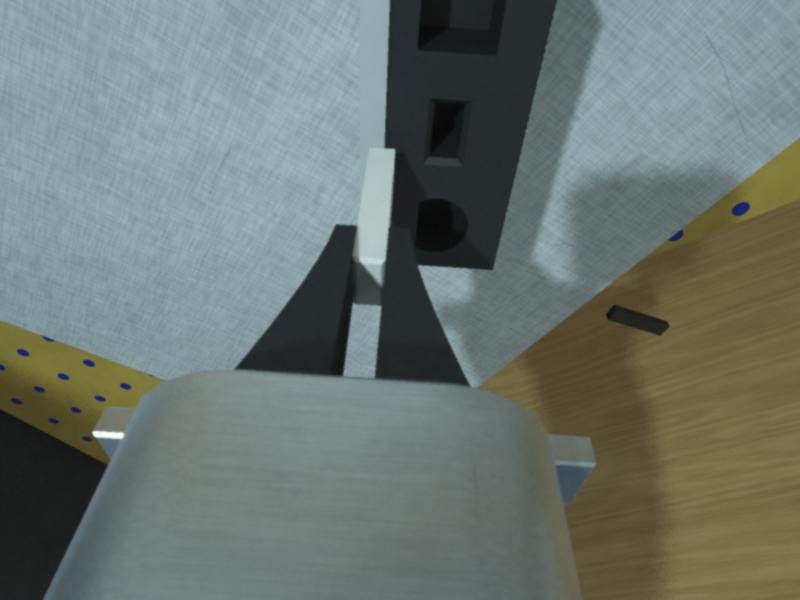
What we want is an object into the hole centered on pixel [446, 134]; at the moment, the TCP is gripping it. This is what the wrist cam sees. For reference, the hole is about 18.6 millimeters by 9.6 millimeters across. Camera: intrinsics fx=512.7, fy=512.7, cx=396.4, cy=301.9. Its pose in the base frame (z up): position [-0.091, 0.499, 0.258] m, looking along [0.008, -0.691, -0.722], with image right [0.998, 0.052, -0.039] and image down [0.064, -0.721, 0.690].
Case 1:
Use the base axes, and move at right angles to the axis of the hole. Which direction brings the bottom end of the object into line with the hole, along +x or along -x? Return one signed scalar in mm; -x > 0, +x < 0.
-20.4
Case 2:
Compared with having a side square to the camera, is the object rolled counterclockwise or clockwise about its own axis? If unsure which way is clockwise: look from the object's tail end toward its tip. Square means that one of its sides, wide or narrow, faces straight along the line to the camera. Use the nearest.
Counterclockwise
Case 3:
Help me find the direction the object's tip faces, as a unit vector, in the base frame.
[0.00, 0.06, -1.00]
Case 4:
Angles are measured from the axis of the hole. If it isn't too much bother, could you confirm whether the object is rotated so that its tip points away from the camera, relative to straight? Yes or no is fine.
No
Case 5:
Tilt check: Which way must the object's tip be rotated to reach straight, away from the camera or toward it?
The tip must be rotated 3° away from the camera.
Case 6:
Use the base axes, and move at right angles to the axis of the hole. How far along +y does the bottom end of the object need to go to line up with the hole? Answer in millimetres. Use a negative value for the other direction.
11.4
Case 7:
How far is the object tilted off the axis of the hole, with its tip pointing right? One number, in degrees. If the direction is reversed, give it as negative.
0
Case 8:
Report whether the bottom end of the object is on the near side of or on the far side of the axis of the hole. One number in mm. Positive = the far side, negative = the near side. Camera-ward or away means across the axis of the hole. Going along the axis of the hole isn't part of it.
10.4
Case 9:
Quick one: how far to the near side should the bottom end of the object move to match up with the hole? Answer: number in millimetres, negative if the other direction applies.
10.4
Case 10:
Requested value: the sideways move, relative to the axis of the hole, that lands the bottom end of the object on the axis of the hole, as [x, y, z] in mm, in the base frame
[20.4, 11.4, 0.0]
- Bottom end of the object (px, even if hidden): [381, 170]
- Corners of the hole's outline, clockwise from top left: [434, 104], [465, 106], [457, 161], [429, 159]
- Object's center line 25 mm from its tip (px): [376, 217]
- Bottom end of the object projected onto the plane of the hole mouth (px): [382, 162]
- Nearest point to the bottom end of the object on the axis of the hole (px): [447, 142]
